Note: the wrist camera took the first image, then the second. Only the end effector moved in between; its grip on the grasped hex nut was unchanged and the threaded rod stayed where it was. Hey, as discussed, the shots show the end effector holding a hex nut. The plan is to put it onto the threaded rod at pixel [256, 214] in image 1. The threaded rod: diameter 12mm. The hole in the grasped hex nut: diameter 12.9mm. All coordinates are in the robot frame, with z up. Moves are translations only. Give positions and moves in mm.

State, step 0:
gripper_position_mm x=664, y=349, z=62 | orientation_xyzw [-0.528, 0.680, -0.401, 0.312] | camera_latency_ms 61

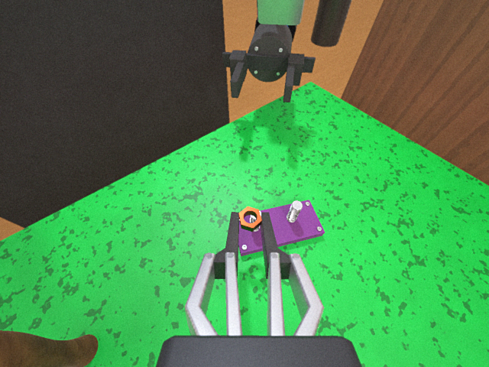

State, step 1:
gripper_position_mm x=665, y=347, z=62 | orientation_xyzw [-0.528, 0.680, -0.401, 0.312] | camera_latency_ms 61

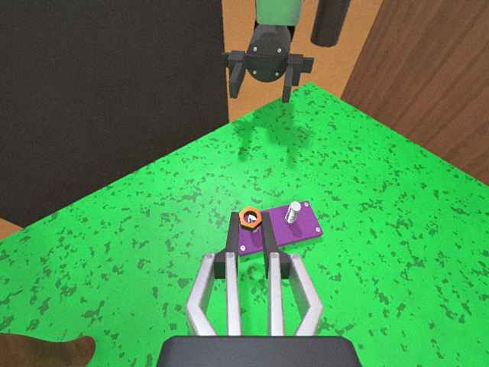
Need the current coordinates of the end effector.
x=665, y=347, z=62

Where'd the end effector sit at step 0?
x=664, y=349, z=62

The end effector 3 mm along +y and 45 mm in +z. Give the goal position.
x=665, y=350, z=107
